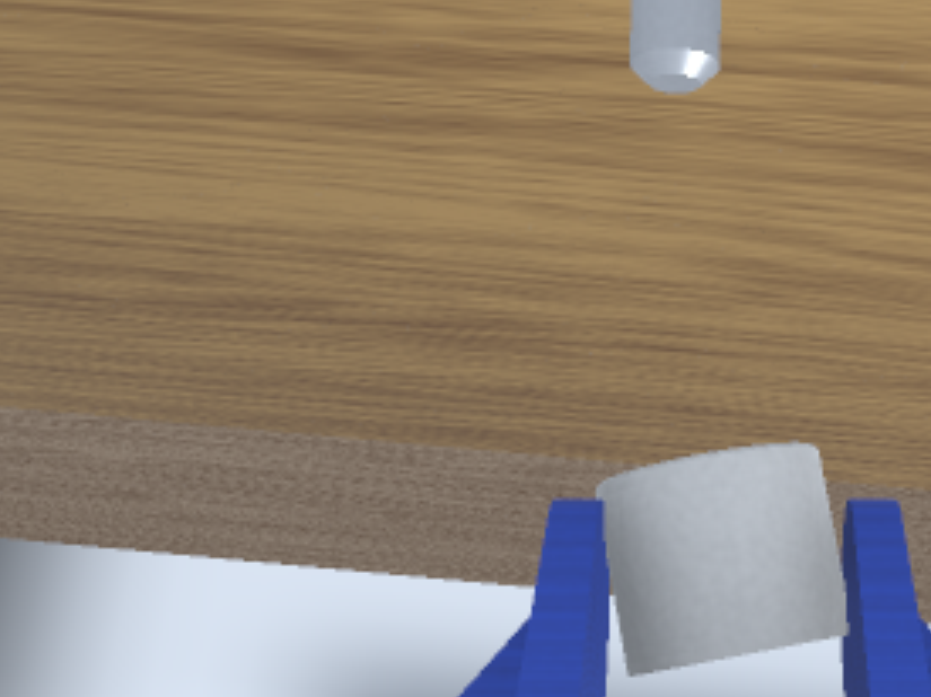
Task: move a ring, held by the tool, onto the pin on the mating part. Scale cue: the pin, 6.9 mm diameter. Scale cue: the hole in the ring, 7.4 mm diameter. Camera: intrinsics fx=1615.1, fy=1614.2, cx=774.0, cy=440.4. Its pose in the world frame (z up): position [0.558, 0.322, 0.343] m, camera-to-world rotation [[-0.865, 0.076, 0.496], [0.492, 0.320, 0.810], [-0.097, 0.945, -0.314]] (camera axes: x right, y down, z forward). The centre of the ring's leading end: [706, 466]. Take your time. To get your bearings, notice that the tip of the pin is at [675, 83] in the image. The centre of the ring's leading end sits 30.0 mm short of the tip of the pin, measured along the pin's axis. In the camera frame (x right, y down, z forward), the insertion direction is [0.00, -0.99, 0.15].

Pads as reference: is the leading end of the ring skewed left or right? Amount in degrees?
Left, 11 degrees
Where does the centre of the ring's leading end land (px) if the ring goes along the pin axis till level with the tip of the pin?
[708, 71]
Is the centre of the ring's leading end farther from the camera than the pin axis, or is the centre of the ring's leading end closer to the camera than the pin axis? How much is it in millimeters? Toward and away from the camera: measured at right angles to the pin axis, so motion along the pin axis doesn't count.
Closer, 3 mm
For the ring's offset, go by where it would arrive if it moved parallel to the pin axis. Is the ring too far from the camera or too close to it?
Too close to the camera, by 3 mm.
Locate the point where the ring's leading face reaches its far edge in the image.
[704, 479]
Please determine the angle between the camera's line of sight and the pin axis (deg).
69 degrees
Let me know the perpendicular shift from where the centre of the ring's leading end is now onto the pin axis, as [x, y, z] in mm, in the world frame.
[3.6, 0.8, -0.2]
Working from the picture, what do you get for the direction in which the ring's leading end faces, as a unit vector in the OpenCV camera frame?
[-0.19, -0.97, 0.12]
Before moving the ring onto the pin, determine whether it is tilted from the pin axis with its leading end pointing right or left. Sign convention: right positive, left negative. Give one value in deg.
-11
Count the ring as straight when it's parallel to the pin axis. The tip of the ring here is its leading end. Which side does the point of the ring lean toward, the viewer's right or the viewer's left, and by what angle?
The viewer's left, 11°
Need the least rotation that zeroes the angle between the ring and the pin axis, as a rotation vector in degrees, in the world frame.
[7, 8, -2]
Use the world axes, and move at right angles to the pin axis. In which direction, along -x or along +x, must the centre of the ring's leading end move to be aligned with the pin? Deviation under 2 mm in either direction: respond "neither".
+x
